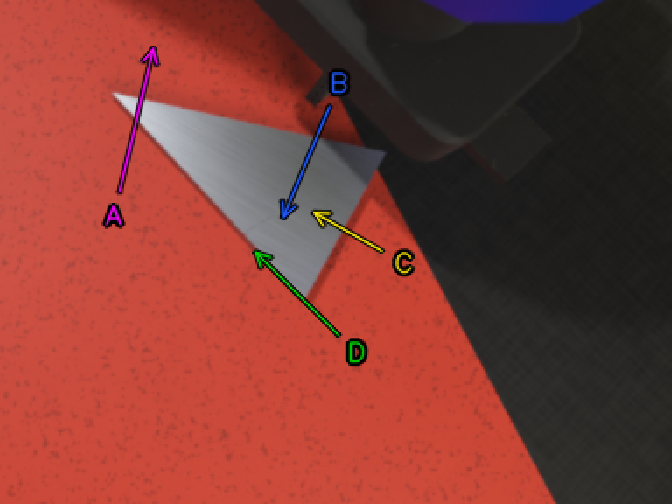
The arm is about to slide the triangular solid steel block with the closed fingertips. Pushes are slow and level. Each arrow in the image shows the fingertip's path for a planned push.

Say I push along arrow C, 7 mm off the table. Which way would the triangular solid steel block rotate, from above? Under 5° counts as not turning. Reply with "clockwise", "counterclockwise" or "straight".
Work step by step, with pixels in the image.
The push goes from (382, 251) to (314, 212).
In the image, it goes mostly left.
The center of mass is at (264, 182).
The push's line passes through the center of mass.
Pushing left, through the center of mass, slides it with almost no turn.
Answer: straight
